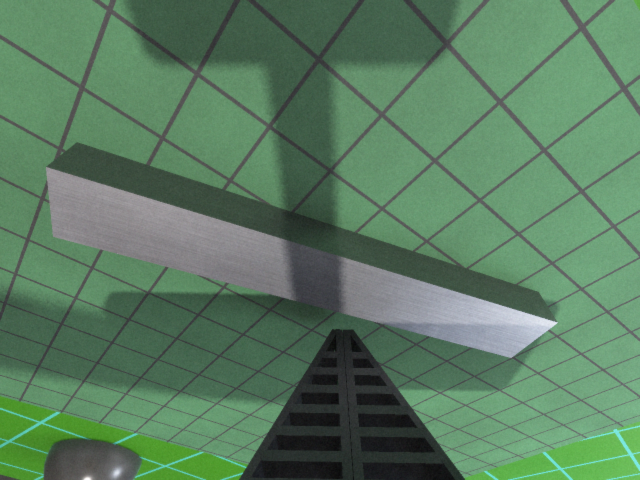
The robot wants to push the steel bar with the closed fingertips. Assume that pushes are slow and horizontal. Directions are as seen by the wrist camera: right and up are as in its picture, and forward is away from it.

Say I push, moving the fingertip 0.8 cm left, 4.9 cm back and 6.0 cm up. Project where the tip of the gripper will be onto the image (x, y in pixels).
[320, 140]

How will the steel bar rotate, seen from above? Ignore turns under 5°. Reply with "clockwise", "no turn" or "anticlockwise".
anticlockwise

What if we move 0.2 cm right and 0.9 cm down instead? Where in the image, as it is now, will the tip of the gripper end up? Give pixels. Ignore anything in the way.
[347, 361]

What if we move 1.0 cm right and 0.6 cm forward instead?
[366, 332]
